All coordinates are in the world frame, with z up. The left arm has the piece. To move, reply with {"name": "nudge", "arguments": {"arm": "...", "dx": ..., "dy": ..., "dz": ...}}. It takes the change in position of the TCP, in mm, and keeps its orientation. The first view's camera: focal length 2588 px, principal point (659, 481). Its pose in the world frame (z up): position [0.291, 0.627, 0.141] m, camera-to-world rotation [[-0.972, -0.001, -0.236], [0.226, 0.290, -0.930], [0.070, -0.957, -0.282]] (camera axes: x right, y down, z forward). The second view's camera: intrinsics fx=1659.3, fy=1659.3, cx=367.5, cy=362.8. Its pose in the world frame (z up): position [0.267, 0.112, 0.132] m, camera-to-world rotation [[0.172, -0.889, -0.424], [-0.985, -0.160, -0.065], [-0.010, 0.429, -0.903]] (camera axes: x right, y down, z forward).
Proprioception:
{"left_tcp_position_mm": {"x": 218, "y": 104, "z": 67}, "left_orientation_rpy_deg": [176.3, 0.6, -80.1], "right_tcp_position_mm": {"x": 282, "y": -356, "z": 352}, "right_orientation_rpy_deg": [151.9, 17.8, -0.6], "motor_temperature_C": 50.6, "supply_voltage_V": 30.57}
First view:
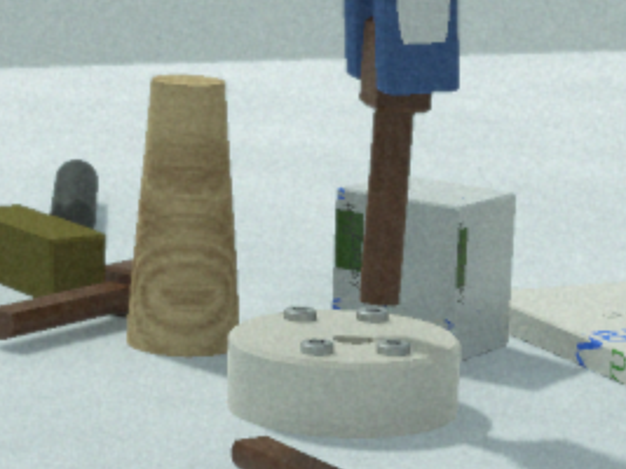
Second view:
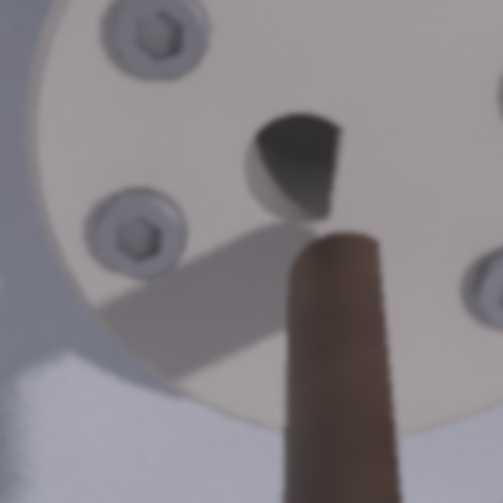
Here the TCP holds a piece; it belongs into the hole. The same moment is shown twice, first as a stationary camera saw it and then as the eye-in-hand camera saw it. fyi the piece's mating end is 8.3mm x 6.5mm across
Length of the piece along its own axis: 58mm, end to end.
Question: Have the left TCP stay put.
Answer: {"name": "nudge", "arguments": {"arm": "left", "dx": 0, "dy": 0, "dz": 0}}
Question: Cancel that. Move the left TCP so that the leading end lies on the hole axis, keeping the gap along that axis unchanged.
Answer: {"name": "nudge", "arguments": {"arm": "left", "dx": 6, "dy": 4, "dz": 0}}
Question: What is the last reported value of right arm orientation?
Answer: [151.9, 17.8, -0.6]
